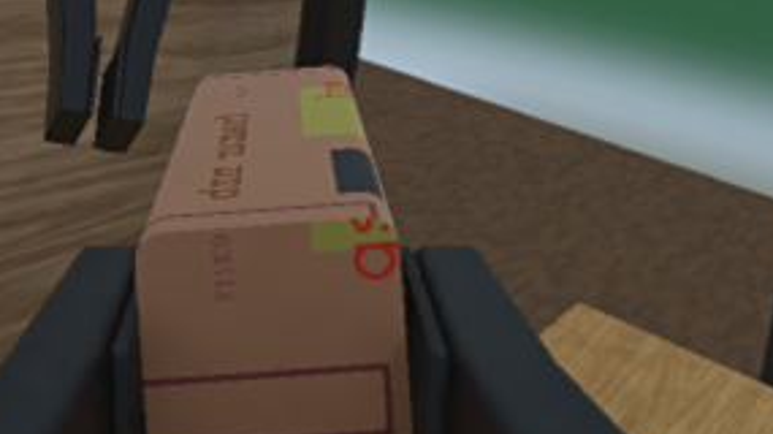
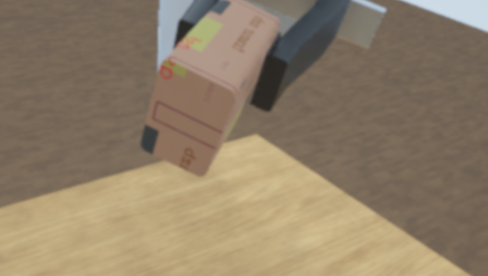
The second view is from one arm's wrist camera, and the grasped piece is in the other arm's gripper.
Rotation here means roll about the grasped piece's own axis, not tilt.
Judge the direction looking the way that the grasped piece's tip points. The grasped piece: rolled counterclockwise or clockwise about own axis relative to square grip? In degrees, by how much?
Counterclockwise, 4.1°
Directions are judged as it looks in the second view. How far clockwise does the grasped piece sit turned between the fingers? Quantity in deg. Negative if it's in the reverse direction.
+4.1
